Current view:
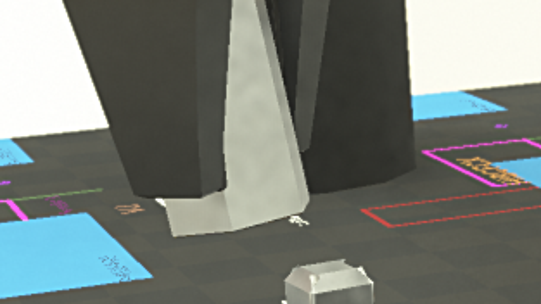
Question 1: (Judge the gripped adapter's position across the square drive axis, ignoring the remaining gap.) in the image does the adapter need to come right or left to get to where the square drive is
right

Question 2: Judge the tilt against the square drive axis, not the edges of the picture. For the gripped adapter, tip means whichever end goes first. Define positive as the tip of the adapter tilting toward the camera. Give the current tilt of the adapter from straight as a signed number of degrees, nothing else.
4

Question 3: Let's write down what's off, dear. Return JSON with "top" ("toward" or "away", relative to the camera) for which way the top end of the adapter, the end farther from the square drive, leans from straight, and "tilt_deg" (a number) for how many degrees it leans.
{"top": "away", "tilt_deg": 4}

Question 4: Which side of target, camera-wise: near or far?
Far.

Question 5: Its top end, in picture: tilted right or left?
left
